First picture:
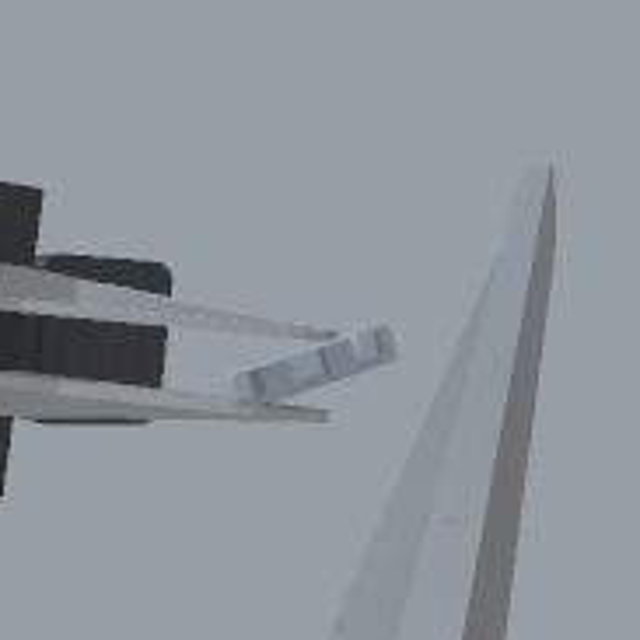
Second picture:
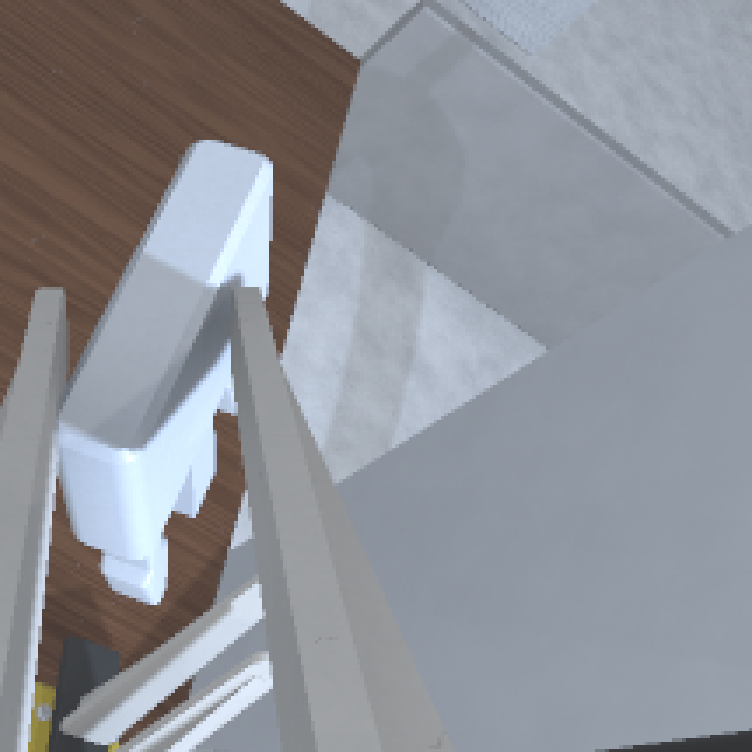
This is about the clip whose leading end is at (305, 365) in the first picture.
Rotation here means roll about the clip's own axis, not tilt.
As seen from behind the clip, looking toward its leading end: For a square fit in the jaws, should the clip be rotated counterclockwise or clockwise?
counterclockwise
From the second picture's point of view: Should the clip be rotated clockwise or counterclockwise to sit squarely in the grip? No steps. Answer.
counterclockwise
